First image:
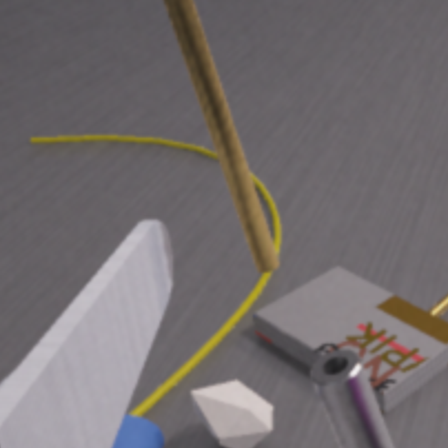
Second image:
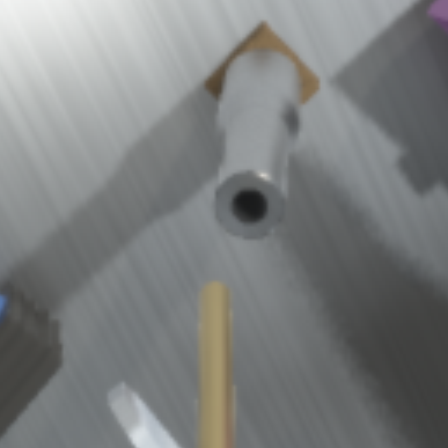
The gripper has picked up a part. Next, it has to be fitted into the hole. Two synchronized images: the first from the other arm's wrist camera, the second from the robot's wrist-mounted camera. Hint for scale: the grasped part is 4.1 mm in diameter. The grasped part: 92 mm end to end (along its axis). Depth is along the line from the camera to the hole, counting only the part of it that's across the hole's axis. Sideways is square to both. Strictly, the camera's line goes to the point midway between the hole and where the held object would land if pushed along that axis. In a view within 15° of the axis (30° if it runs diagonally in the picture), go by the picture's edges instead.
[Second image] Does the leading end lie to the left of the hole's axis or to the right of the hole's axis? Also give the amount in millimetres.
Left, 3.0 mm
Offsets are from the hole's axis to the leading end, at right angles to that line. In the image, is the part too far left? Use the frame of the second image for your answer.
Yes
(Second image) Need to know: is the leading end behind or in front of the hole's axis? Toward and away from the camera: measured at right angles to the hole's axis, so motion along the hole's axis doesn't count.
Behind
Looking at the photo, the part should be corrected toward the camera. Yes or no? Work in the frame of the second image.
Yes
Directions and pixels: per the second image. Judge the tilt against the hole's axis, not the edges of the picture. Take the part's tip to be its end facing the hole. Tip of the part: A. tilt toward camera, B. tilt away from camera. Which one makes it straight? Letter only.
A
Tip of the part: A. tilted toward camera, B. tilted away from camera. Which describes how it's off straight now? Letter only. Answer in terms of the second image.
B
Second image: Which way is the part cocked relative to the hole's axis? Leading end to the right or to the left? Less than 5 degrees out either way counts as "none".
none
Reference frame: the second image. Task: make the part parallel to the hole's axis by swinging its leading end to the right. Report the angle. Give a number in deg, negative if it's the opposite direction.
2.9
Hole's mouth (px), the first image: (335, 365)
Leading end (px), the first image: (267, 266)
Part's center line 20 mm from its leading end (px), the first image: (234, 167)
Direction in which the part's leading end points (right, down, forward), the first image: [0.17, 0.85, 0.50]
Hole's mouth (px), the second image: (249, 206)
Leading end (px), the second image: (215, 296)
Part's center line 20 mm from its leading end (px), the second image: (215, 358)
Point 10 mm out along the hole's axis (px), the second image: (246, 231)
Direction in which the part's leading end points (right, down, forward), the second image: [0.00, -0.48, 0.88]
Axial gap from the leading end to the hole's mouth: 25.3 mm
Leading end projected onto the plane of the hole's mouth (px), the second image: (225, 228)
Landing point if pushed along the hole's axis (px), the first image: (311, 372)
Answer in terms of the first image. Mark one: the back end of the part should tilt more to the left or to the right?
left
